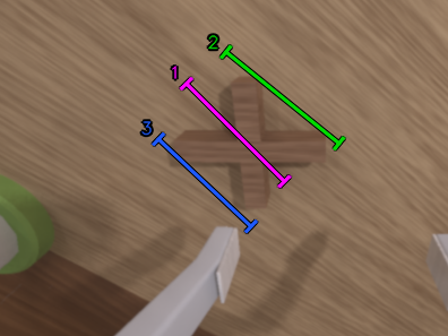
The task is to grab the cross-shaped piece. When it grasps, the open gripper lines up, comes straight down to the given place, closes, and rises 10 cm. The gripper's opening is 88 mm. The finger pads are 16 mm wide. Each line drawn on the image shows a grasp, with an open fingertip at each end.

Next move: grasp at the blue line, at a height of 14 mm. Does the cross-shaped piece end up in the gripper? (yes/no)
no
